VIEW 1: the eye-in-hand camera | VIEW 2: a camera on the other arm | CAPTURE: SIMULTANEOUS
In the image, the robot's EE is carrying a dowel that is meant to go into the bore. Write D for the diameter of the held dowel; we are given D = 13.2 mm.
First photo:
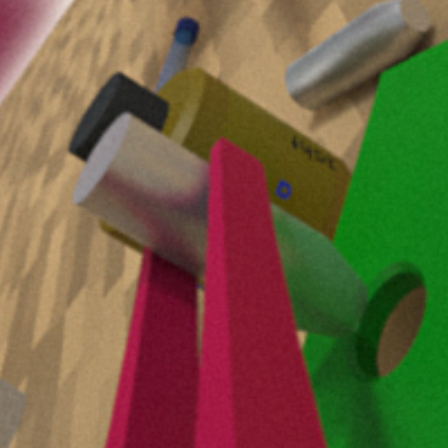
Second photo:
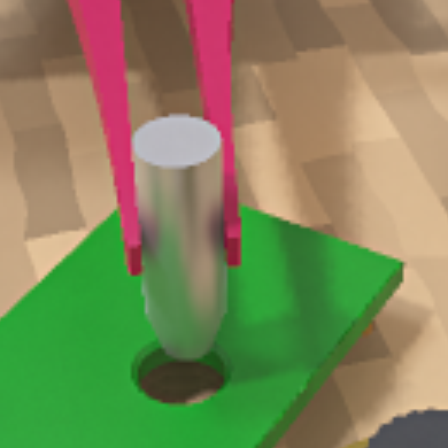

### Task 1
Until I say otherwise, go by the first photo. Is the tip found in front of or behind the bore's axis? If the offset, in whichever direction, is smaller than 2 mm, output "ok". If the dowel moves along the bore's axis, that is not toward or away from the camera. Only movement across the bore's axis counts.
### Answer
ok
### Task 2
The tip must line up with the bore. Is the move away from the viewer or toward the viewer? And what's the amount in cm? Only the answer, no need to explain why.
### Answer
toward, 0.03 cm
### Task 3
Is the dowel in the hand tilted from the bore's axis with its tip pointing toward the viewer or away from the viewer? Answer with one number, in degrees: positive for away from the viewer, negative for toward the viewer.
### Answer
0
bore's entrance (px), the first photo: [384, 319]
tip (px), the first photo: [348, 308]
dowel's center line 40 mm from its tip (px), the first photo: [105, 160]
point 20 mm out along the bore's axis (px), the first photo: [268, 248]
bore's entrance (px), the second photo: [181, 368]
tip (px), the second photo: [187, 342]
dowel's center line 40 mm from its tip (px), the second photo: [176, 144]
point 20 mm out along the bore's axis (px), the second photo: [176, 278]
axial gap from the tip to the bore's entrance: 0.55 cm
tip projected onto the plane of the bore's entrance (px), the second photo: [188, 366]
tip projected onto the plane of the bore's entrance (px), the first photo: [379, 327]
